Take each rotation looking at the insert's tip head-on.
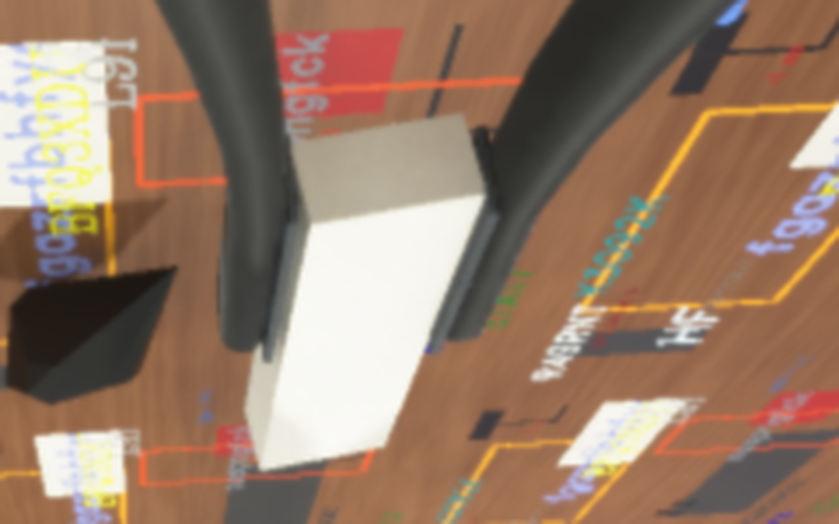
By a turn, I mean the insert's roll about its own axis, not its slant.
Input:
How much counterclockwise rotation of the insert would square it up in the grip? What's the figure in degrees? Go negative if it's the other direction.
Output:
8
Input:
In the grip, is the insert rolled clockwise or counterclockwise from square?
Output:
Clockwise
